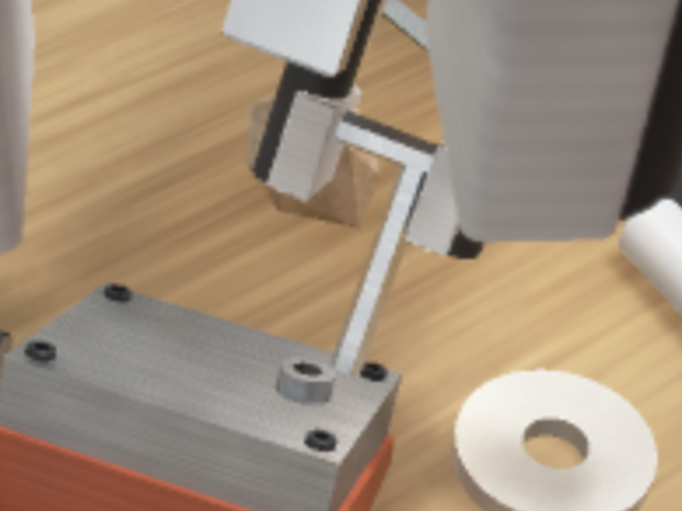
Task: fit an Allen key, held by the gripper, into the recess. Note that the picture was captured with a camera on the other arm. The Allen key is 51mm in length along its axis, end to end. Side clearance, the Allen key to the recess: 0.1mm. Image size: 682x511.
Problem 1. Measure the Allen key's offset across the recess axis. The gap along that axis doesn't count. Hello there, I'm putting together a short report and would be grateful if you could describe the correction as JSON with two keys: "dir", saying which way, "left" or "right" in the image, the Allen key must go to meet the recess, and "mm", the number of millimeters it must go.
{"dir": "left", "mm": 7.2}
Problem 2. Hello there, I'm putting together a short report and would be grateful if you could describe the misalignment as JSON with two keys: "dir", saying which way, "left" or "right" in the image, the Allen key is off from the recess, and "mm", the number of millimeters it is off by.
{"dir": "right", "mm": 7.2}
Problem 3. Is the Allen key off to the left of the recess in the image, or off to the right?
It's off to the right.
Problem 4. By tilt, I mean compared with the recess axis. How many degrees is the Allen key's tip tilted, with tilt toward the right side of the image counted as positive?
-6°
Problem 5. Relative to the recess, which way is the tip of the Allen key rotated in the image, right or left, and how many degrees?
Left, 6 degrees
